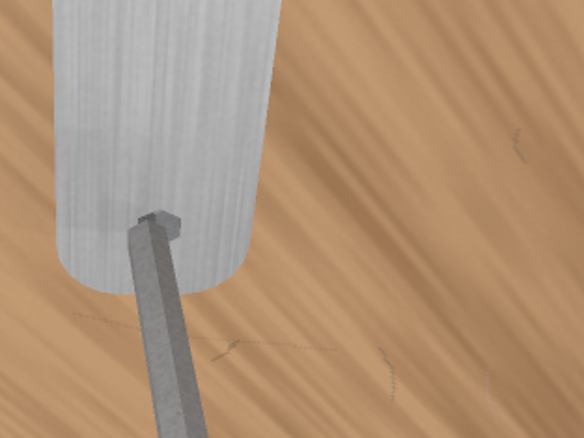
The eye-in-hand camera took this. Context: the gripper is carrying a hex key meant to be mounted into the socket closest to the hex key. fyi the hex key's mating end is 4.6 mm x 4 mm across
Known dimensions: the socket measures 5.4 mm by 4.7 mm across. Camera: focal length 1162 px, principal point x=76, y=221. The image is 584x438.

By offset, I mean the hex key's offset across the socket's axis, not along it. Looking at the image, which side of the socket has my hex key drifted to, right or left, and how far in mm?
Left, 1.4 mm
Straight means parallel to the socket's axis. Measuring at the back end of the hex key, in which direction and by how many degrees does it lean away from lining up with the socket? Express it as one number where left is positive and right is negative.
-4°
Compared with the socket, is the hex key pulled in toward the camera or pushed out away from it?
Pulled in
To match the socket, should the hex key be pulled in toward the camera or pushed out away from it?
Pushed out
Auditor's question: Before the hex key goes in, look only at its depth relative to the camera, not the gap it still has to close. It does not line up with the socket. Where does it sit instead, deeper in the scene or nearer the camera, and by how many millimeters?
Nearer the camera, 1.6 mm
